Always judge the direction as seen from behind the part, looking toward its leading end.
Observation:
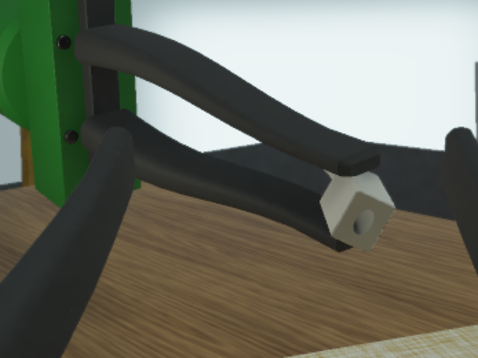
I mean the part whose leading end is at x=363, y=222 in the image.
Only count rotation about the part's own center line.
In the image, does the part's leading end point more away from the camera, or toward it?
Toward

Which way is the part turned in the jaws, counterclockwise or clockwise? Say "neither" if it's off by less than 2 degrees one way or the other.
Counterclockwise
